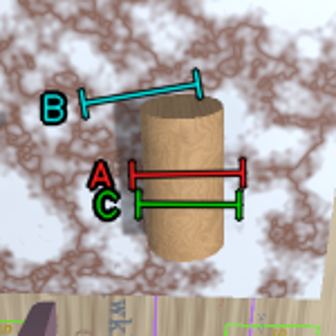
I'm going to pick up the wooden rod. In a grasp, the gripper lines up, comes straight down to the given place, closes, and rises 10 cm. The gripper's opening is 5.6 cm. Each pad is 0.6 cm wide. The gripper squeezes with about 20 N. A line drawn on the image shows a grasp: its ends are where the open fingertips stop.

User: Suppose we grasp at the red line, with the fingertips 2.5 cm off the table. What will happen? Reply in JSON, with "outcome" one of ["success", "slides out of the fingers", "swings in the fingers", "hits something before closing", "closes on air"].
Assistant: {"outcome": "success"}
